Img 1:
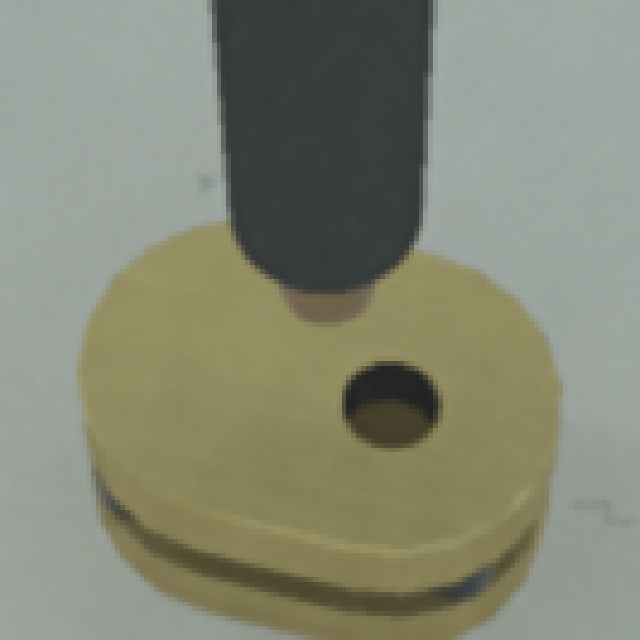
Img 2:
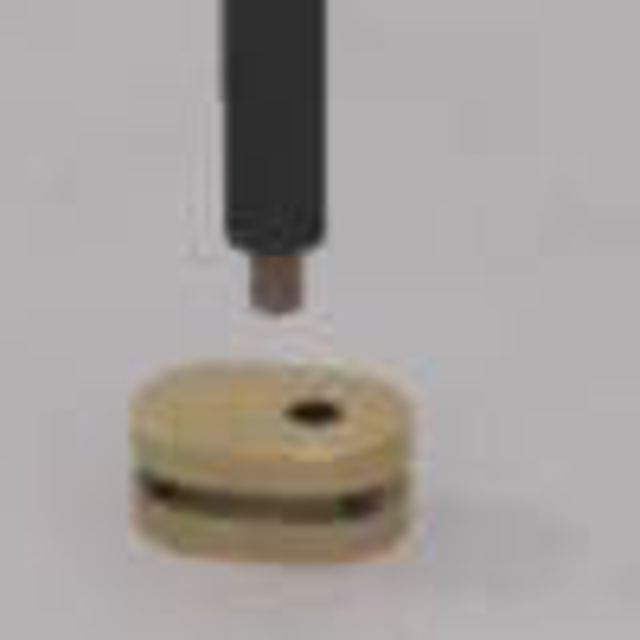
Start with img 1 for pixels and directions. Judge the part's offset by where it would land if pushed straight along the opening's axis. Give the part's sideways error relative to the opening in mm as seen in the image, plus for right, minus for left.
-4.8 mm

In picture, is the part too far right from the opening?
No

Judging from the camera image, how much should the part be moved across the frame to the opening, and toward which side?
4.8 mm toward the right

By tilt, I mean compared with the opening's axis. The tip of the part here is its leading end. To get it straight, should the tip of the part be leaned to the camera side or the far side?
Lean it 4° to the camera side.

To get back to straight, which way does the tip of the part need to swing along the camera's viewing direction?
Toward the camera
